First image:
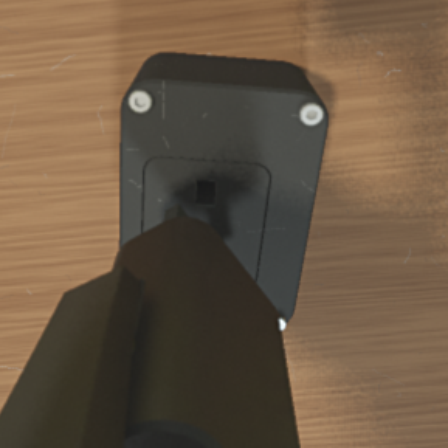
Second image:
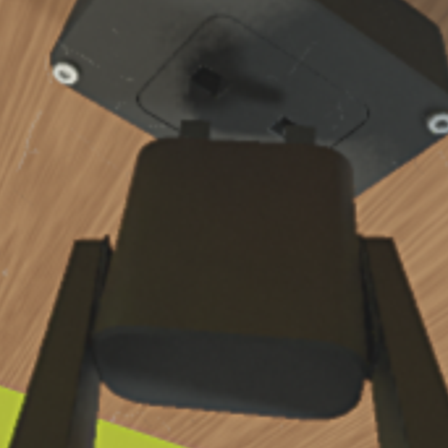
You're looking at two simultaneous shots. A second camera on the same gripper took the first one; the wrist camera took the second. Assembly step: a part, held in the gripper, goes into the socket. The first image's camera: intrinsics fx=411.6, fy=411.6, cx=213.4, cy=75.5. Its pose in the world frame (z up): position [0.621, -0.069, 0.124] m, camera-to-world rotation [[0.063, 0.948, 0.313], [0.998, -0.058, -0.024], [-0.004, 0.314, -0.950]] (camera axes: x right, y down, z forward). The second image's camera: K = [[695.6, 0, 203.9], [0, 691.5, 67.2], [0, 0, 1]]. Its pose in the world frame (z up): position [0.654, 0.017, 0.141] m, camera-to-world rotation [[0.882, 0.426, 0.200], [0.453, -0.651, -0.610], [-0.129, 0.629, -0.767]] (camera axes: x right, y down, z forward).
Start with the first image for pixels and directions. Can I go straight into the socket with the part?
Not yet. Twist the part 37° clockwise, as seen from its back end. Then push it straight in.

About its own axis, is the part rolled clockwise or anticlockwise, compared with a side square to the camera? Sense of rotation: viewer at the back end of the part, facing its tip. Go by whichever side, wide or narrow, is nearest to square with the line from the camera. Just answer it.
anticlockwise
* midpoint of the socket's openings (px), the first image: (202, 227)
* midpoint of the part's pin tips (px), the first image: (202, 243)
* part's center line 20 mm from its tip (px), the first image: (199, 308)
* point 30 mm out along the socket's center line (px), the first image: (198, 321)
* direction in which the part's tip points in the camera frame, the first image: [0.01, -0.34, 0.94]
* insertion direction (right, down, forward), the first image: [0.00, -0.31, 0.95]
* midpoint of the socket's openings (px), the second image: (250, 107)
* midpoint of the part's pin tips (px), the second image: (247, 127)
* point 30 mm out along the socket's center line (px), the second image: (237, 214)
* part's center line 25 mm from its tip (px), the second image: (239, 222)
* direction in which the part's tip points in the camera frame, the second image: [0.11, -0.64, 0.76]
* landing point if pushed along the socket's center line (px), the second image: (250, 107)
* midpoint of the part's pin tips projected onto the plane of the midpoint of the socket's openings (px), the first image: (202, 227)
